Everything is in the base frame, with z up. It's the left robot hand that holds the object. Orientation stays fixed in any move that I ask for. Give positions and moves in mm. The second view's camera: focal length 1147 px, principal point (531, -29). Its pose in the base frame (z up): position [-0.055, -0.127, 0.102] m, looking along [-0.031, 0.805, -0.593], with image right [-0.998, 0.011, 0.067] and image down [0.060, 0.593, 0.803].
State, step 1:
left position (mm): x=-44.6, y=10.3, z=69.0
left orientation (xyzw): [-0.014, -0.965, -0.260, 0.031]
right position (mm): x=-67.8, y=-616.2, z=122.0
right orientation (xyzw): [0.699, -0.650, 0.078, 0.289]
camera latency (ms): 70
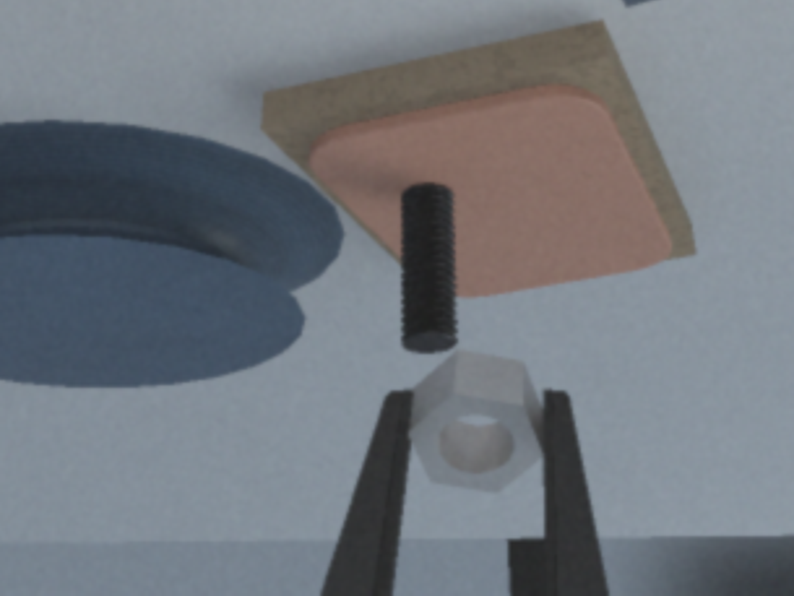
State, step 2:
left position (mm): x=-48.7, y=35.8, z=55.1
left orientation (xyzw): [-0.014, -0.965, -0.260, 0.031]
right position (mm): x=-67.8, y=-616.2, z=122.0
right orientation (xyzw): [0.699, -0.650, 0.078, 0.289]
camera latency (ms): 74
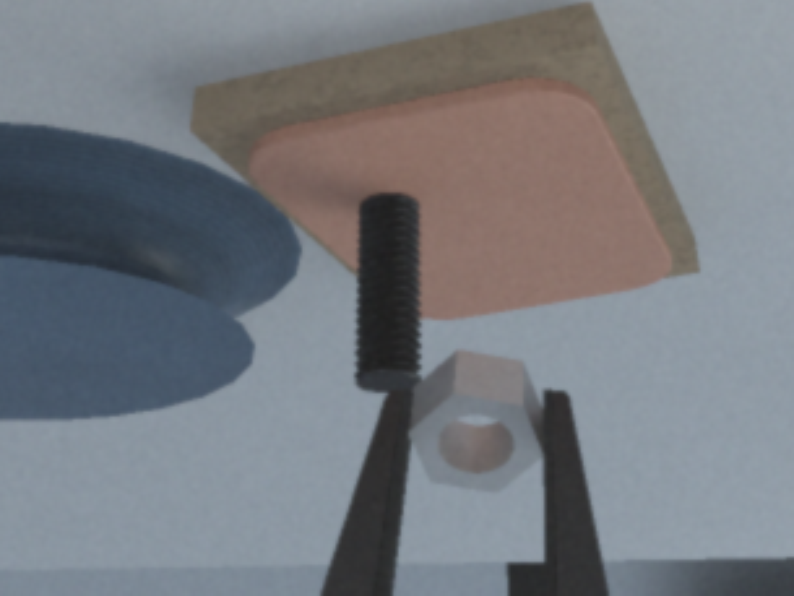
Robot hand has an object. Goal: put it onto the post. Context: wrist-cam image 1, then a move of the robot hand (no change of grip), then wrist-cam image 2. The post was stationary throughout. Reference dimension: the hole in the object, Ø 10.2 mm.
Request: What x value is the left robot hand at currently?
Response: -48.7
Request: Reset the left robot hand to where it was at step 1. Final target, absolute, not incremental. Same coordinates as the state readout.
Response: x=-44.6, y=10.3, z=69.0
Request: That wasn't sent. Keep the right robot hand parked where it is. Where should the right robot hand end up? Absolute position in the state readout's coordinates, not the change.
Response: x=-67.8, y=-616.2, z=122.0
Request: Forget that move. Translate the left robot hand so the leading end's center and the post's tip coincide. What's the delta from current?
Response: x=13.3, y=5.8, z=-4.6
